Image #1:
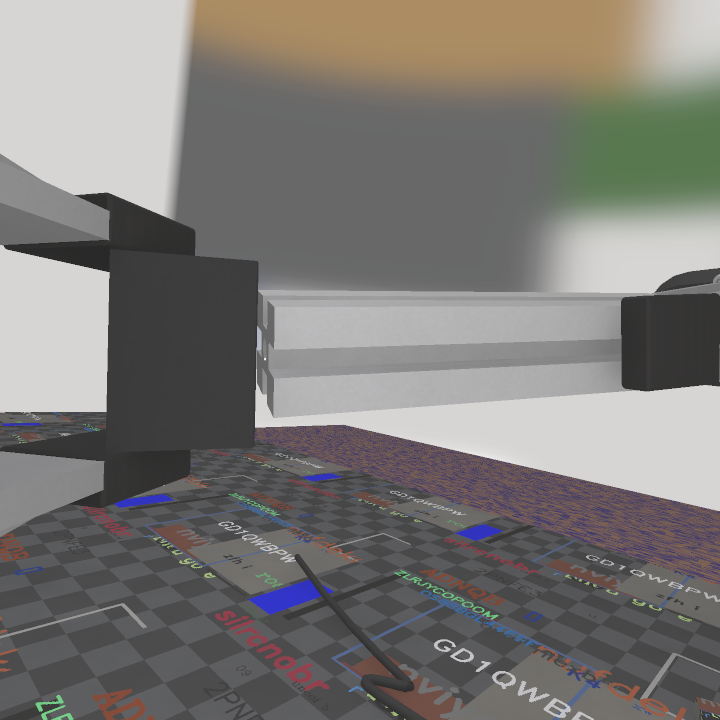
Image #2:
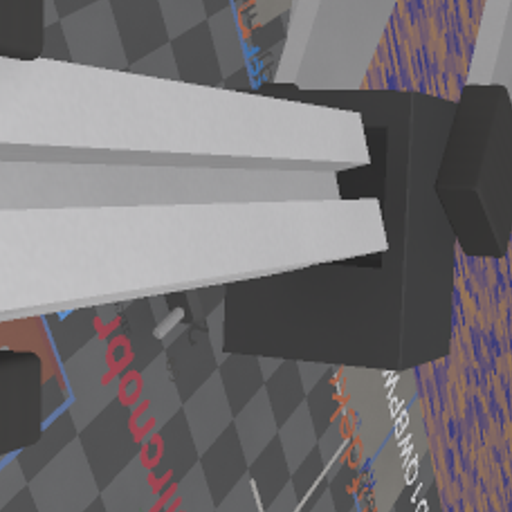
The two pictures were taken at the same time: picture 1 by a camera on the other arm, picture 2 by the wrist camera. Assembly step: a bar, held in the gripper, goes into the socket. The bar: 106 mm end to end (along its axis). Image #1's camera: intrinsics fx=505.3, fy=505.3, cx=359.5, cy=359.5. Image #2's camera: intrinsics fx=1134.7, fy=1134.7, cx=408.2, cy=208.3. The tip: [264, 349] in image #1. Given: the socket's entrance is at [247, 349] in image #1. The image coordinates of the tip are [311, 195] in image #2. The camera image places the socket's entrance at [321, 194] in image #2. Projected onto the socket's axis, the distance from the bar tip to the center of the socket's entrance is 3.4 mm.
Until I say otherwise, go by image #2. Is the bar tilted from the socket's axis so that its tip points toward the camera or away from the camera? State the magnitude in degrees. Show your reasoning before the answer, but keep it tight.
Tip at [311, 195]
50 mm back along its center line: [121, 199]
If it were straight, that would be at [97, 188]
The difference has a component of 23.4 px toward the camera
At about 7.96 px/mm, that's 23.4 / 7.96 = 2.9 mm
Its back end leans asin(2.9 / 50) = 3° that way, so its tip points away from the camera
Final answer: Away, 3 deg
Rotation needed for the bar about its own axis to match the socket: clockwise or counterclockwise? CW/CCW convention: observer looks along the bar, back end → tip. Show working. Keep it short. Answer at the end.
Across its tip, its midline runs from [297, 129] to [324, 263]
Matched to the socket, that would run from [313, 127] to [308, 264]
So it's rolled about 15° counterclockwise
Final answer: Clockwise
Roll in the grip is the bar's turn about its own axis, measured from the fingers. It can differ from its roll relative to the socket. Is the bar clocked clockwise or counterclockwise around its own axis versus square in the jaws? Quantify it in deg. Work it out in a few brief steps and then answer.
Across its tip, its midline runs from [297, 129] to [324, 263]
Square in the fingers, that would run from [310, 127] to [311, 264]
So it's rolled about 12° counterclockwise
Final answer: Counterclockwise, 12 deg
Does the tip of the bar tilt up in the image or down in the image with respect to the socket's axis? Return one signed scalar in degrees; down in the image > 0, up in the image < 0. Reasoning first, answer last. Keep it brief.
Tip at [311, 195]
50 mm back along its center line: [121, 199]
If it were straight, that would be at [97, 188]
The difference has a component of 10.2 px down in the image
At about 9.57 px/mm, that's 10.2 / 9.57 = 1.1 mm
Its back end leans asin(1.1 / 50) = 1° that way, so its tip points up in the image
Final answer: -1
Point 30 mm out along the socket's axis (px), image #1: [394, 353]
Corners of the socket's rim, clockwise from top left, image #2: [263, 124], [387, 127], [381, 268], [257, 259]
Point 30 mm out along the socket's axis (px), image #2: [214, 190]
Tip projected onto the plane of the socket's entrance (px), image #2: [321, 196]
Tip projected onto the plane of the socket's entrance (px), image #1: [246, 349]
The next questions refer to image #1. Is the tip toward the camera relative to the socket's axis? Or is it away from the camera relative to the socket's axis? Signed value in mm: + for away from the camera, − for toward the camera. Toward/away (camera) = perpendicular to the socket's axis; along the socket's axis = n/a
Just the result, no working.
0.2
